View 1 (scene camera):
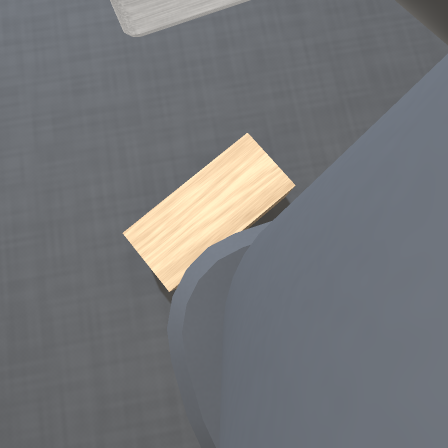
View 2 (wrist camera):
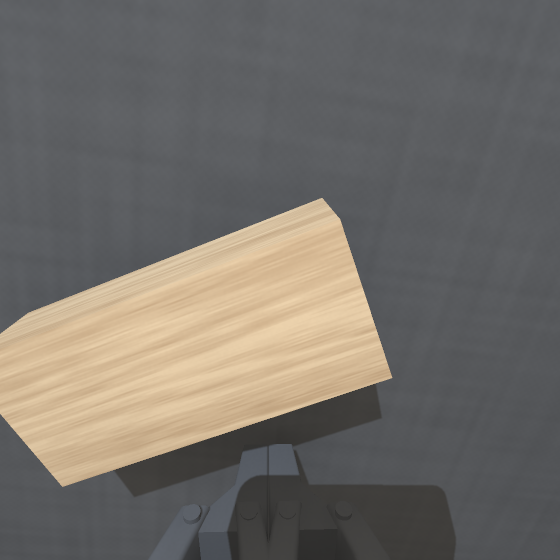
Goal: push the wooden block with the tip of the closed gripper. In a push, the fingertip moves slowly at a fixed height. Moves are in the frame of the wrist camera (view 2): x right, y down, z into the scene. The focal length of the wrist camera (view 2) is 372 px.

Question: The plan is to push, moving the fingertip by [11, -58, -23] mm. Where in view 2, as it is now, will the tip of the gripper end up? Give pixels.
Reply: [305, 307]

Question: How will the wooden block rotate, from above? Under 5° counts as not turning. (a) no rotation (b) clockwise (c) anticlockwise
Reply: c
